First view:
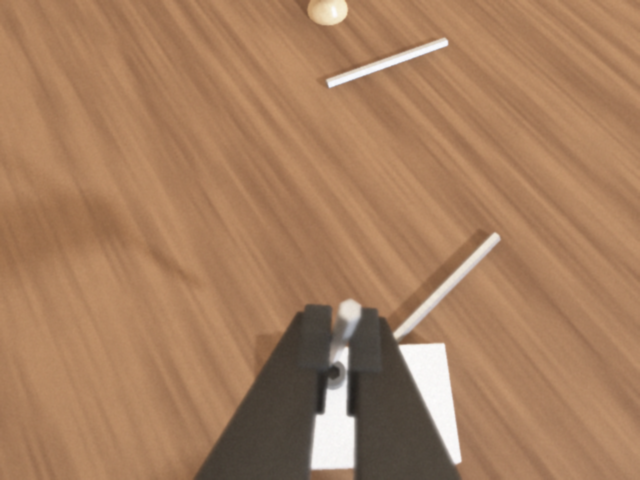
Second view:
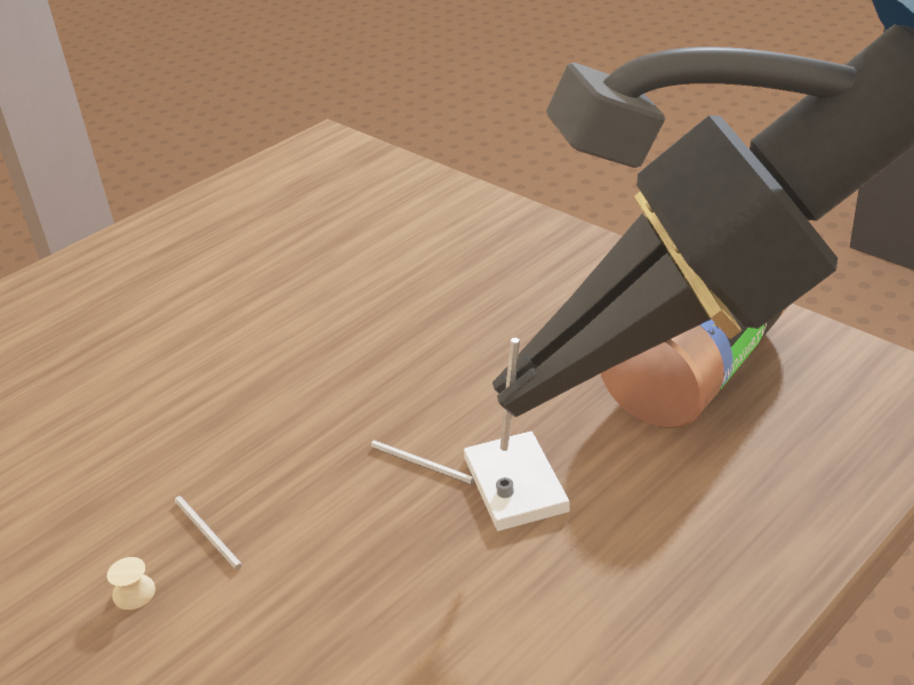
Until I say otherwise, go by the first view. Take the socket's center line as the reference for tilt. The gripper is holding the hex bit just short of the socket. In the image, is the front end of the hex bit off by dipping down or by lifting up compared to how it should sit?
up
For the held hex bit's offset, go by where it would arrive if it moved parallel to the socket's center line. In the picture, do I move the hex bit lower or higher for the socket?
Move it higher in the picture.
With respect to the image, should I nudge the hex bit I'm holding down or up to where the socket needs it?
up
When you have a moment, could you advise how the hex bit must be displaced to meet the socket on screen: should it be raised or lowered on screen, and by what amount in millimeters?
Raised, 0.9 mm
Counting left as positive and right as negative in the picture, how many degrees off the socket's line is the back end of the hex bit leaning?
-2°
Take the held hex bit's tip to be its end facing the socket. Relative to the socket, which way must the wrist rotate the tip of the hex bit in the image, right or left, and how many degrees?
Right, 2 degrees
